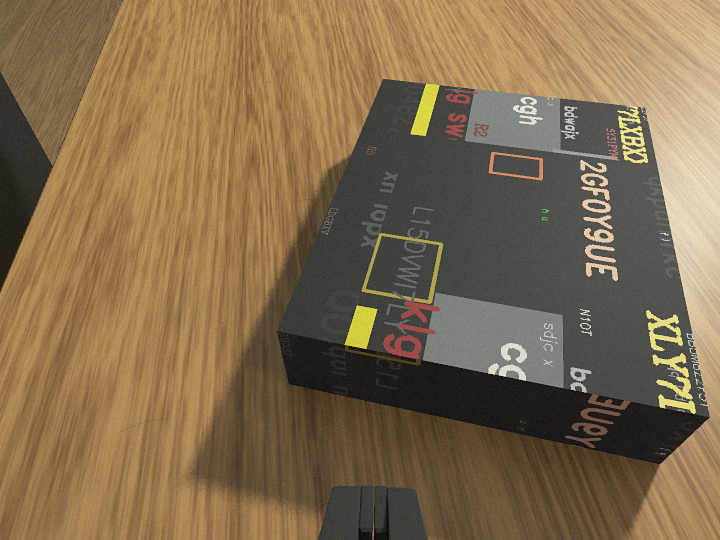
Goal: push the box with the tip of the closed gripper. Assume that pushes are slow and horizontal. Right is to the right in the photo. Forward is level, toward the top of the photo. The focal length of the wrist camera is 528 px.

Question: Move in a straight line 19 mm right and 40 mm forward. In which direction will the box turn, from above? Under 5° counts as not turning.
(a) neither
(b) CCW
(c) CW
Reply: a

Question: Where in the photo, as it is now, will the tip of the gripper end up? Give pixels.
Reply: (446, 328)

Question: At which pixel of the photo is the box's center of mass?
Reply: (490, 228)

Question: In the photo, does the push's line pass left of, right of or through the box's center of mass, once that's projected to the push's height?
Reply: Through it

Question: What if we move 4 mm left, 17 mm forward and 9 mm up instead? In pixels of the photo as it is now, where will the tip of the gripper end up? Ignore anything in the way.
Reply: (355, 395)

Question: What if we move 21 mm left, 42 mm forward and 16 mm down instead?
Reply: (293, 356)
